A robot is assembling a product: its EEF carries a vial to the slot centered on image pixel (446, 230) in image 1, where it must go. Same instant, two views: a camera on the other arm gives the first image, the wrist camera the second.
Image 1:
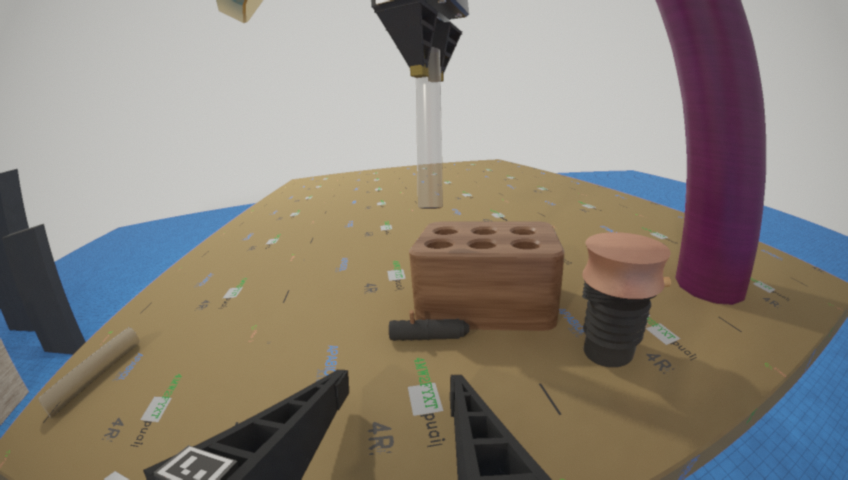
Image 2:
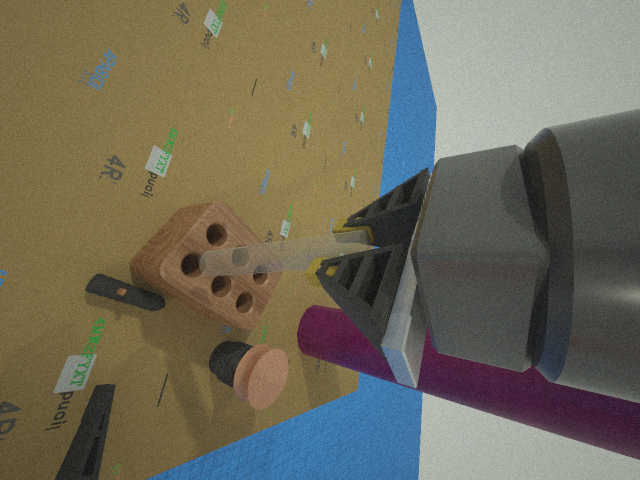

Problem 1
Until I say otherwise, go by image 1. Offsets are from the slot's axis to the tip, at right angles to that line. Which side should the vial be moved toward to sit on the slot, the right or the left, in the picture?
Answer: right
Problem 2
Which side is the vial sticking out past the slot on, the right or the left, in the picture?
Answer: left
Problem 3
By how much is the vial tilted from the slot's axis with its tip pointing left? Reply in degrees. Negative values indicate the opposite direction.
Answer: 3
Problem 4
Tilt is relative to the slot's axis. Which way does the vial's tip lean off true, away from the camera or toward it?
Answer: Toward
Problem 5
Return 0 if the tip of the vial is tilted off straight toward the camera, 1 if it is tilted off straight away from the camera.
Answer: 0
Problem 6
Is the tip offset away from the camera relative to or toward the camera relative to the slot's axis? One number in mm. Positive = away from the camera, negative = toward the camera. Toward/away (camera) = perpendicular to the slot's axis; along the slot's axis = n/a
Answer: -28.4
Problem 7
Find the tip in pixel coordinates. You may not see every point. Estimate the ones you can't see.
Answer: (430, 207)
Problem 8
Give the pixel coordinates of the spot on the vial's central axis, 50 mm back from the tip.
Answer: (429, 132)
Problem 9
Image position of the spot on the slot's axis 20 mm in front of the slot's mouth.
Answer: (444, 204)
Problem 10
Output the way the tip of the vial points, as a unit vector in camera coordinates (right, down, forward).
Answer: [0.02, 0.98, 0.18]
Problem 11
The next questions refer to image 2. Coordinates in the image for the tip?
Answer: (209, 263)
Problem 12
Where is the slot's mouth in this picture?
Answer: (218, 235)
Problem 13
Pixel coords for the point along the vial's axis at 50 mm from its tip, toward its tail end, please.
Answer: (267, 257)
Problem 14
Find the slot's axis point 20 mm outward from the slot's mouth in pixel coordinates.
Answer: (233, 234)
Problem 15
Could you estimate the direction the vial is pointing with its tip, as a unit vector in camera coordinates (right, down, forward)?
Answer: [-0.88, 0.11, 0.47]
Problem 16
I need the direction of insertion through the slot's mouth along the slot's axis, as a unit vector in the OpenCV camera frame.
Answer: [-0.82, 0.01, 0.57]
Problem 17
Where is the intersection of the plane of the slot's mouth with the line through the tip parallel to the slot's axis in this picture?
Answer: (190, 262)
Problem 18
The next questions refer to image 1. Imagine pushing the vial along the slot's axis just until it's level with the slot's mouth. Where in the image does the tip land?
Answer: (432, 243)
